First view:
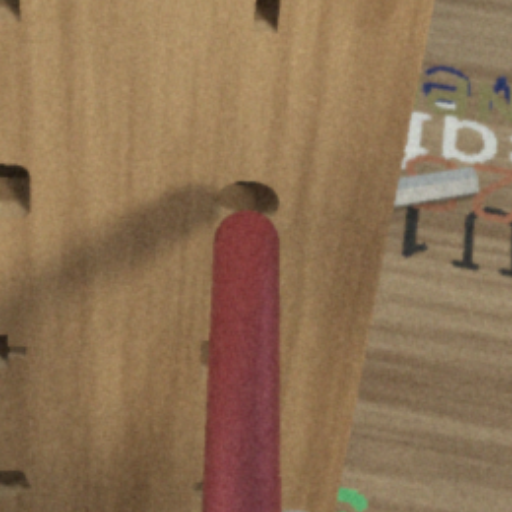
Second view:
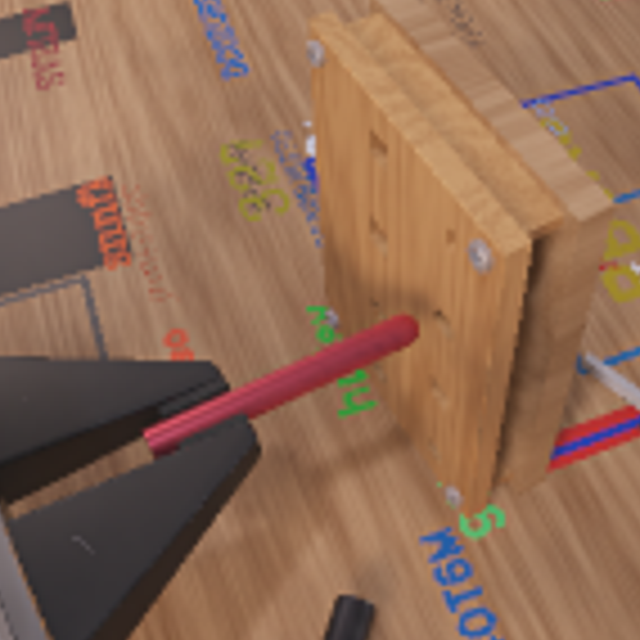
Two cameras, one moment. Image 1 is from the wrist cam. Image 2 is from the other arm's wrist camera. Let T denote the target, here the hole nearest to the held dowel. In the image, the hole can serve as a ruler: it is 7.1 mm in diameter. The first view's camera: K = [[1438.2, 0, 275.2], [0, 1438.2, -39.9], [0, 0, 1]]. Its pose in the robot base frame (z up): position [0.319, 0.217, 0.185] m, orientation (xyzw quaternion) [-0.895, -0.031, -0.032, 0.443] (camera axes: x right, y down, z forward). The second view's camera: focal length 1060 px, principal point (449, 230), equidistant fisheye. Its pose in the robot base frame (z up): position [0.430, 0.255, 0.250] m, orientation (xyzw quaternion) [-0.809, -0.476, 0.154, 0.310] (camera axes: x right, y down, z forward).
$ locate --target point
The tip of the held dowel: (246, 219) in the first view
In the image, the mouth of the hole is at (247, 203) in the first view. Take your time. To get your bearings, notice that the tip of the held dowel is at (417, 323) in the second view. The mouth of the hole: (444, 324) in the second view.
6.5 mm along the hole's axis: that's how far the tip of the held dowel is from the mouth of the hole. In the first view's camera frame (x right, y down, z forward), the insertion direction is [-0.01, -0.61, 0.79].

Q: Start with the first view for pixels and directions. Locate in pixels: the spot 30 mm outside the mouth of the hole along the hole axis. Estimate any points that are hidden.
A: (245, 442)
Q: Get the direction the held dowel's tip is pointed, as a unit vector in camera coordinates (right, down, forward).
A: [0.00, -0.61, 0.79]
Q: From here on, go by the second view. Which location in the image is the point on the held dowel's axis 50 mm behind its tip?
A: (194, 426)
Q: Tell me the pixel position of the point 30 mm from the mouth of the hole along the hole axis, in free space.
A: (317, 385)
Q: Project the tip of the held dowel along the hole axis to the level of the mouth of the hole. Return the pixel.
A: (444, 310)
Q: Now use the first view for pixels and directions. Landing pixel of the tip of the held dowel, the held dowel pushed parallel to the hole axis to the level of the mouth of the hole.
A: (247, 174)
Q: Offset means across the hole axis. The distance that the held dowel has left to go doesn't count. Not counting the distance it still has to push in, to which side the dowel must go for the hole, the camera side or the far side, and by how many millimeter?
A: To the far side, 5 mm.
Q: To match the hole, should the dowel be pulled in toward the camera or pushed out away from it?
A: Pushed out
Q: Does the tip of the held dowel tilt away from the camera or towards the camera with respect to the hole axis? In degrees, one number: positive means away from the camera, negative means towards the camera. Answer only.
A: 0
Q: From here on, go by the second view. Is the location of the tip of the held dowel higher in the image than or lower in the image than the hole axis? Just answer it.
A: higher
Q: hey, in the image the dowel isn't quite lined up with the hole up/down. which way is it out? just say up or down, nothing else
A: up
